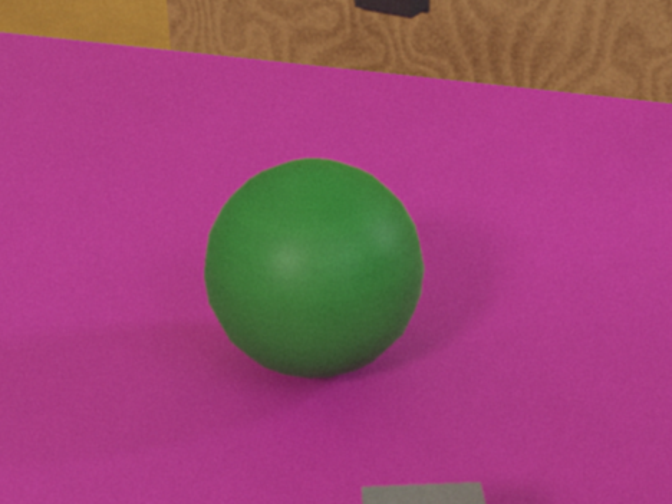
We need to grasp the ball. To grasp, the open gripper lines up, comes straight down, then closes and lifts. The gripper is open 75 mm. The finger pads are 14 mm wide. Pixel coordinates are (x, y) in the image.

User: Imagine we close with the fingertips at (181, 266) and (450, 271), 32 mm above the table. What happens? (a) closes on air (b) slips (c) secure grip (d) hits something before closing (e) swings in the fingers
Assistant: c
